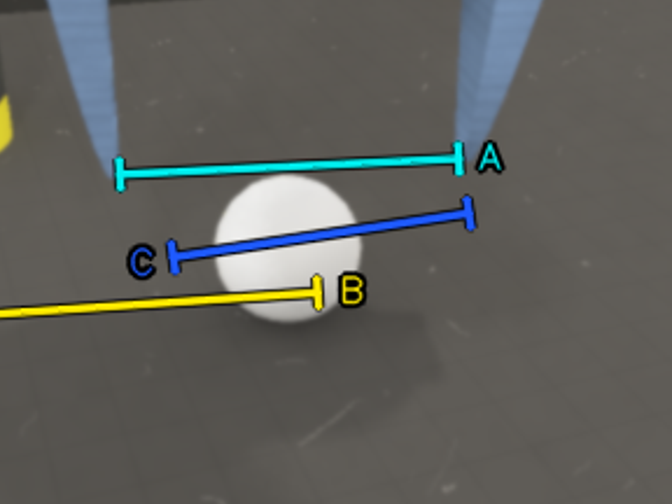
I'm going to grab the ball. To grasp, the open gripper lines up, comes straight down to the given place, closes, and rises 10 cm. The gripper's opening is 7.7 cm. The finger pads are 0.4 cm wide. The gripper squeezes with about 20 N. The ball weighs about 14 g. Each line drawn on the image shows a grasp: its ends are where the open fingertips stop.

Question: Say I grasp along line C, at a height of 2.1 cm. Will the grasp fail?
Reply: No.
